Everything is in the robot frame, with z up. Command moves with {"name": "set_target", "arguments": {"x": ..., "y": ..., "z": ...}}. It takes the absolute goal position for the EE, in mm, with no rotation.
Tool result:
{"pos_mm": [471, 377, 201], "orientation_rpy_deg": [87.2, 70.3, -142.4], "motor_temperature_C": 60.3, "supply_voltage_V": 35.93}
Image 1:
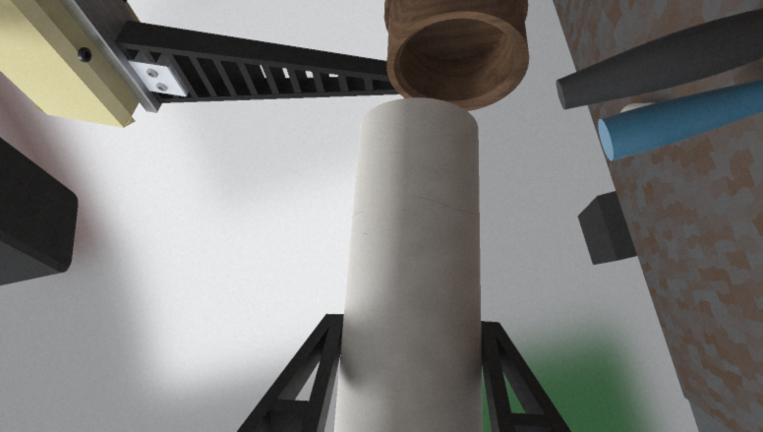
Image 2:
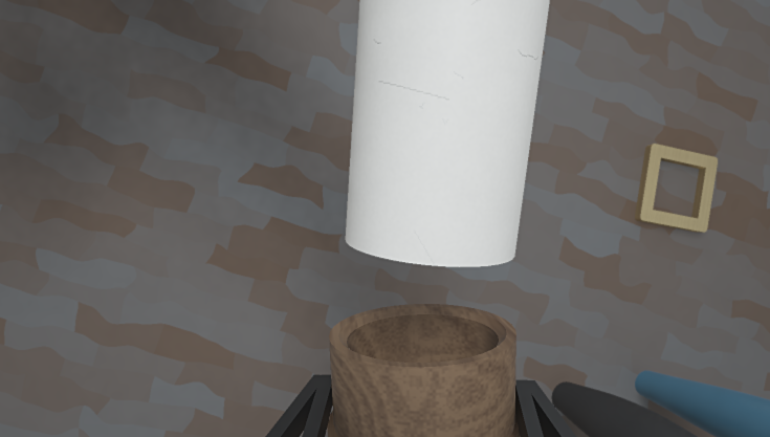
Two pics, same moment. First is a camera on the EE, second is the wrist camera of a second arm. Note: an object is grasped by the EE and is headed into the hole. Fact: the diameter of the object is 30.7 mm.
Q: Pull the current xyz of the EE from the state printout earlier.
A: [471, 377, 201]

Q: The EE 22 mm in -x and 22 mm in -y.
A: {"name": "set_target", "arguments": {"x": 449, "y": 355, "z": 201}}
